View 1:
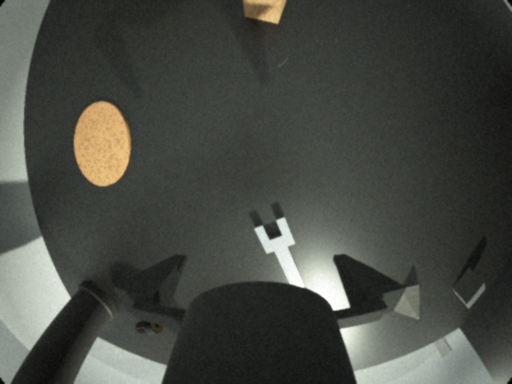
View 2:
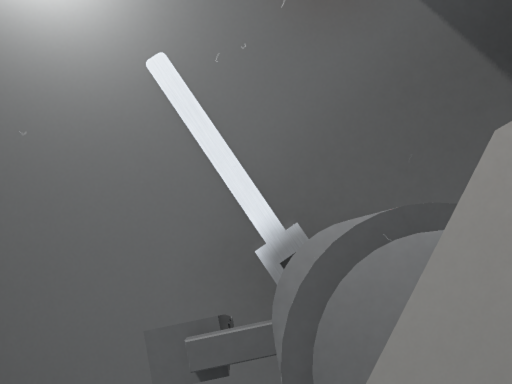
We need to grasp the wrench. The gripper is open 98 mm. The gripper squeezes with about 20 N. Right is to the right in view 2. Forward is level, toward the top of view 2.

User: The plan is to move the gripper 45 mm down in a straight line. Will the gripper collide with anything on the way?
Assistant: No.
